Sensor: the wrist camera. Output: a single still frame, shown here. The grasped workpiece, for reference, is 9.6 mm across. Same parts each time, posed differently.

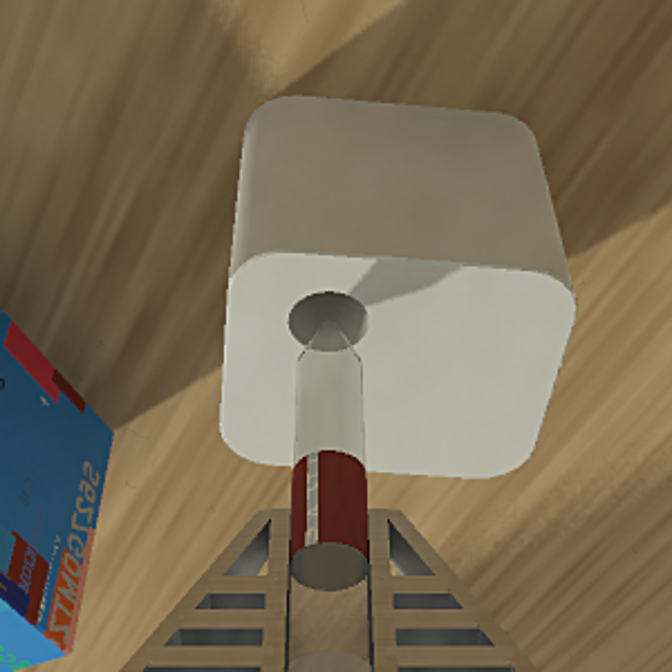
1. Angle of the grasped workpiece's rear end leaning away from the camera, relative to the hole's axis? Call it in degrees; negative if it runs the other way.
0

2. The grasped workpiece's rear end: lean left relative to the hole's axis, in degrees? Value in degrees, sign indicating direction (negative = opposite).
0

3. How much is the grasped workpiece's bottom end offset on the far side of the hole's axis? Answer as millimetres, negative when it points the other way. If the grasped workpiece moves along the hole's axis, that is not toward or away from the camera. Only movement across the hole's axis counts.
-1.1

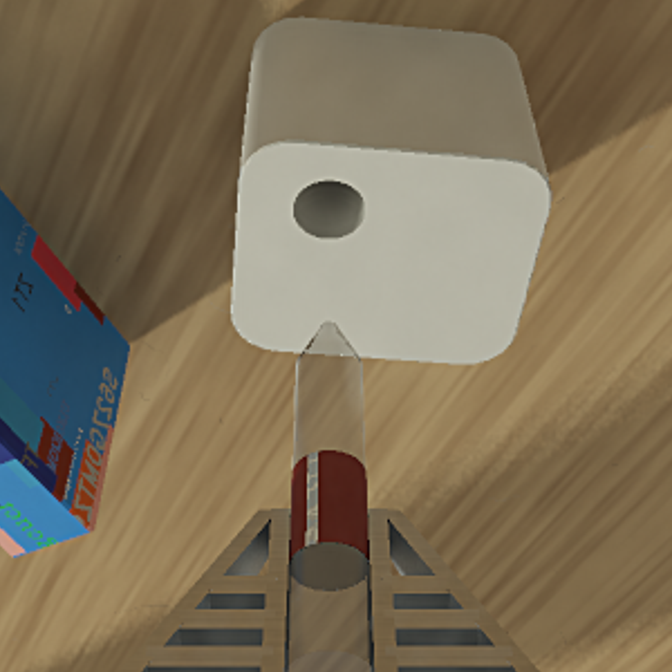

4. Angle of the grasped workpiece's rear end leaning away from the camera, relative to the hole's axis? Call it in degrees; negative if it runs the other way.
0

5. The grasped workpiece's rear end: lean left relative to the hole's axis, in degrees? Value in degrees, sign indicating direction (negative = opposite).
0

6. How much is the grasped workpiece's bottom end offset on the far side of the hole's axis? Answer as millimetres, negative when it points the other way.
0.0

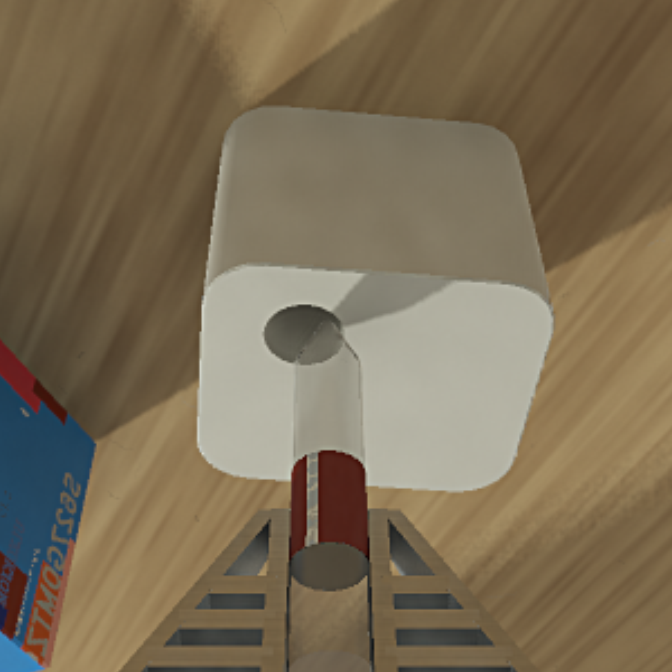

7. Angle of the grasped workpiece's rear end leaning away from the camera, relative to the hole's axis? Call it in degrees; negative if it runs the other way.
0

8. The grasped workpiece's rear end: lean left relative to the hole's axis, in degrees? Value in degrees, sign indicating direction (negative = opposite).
0

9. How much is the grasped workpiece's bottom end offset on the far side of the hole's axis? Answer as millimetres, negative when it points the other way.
-1.9

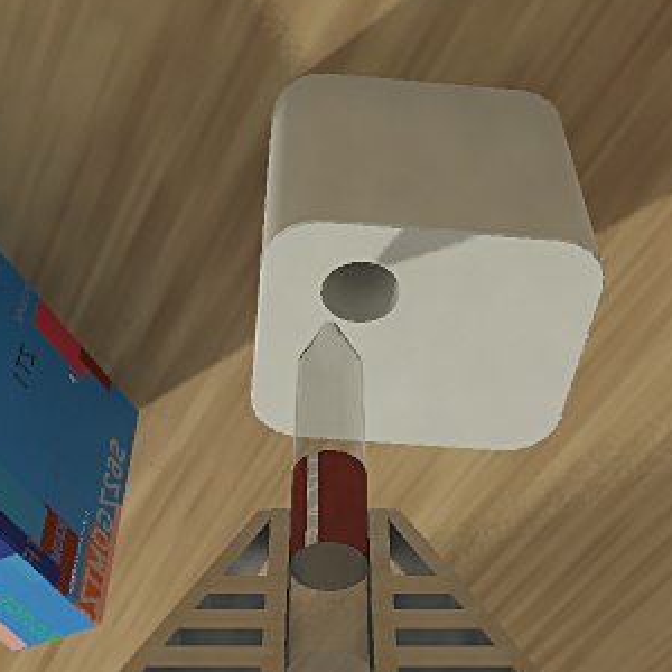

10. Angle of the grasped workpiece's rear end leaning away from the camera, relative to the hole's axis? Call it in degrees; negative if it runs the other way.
0

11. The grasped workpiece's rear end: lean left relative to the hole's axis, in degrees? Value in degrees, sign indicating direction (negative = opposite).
0

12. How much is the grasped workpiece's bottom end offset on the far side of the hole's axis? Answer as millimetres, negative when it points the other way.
+0.2

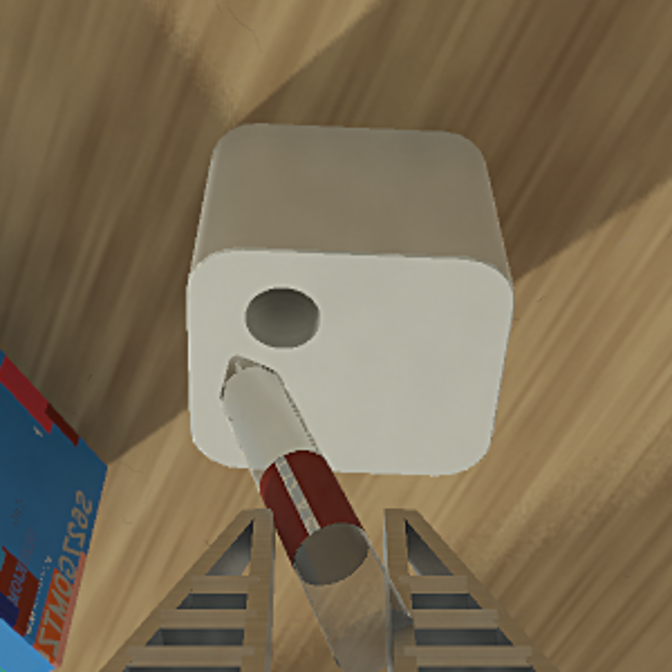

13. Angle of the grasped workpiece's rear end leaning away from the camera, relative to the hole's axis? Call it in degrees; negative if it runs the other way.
-6

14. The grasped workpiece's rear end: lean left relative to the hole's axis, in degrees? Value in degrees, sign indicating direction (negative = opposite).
-19

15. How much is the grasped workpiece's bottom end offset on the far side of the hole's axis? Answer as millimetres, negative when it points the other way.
-1.6
